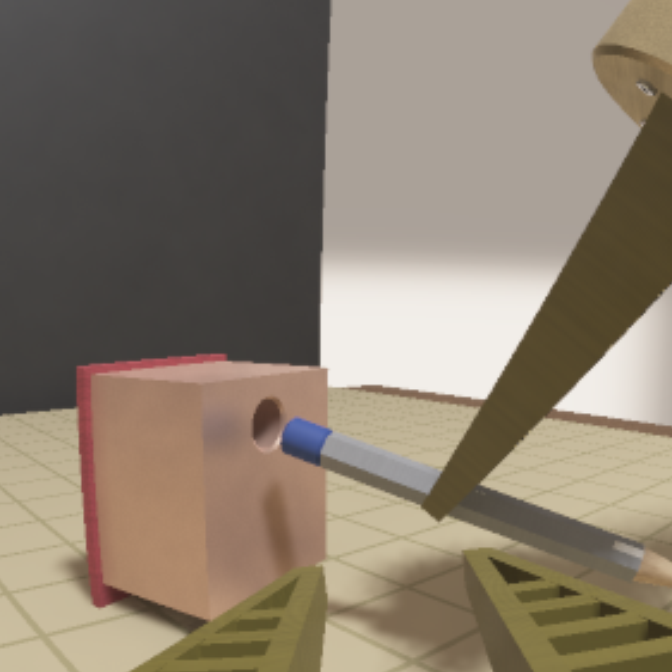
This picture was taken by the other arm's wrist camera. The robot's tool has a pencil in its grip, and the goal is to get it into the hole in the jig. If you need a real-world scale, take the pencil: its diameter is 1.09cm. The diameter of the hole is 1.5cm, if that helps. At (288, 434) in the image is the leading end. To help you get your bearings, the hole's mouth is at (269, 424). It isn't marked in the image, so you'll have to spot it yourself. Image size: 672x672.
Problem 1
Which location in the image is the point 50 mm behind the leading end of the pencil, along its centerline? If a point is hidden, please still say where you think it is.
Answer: (453, 496)
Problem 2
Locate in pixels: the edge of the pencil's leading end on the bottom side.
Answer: (283, 449)
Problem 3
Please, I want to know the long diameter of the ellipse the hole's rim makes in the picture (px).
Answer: 51 px
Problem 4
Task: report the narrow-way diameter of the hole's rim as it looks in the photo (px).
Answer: 30 px
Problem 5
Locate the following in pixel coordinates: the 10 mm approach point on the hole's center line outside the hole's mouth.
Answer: (297, 428)
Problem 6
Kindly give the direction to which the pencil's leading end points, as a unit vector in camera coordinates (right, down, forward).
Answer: [-0.91, -0.33, 0.25]
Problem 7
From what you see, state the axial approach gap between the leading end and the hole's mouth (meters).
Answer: 0.0096 m
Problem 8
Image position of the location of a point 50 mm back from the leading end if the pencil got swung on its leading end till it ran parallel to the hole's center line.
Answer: (452, 454)
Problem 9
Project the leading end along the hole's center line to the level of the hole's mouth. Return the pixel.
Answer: (261, 430)
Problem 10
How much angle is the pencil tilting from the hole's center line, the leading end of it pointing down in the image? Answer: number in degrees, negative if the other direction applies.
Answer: -13
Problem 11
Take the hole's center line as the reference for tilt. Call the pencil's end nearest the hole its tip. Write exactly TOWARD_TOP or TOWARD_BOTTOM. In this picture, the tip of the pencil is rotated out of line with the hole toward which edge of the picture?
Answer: TOWARD_TOP
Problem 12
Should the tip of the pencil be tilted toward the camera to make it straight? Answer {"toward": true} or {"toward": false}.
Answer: {"toward": false}
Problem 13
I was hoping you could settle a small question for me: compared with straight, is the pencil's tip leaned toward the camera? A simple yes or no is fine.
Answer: Yes
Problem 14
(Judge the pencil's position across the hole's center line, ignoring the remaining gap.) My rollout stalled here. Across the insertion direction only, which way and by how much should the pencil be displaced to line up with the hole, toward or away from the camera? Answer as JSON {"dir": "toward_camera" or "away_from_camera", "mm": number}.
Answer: {"dir": "away_from_camera", "mm": 3.6}
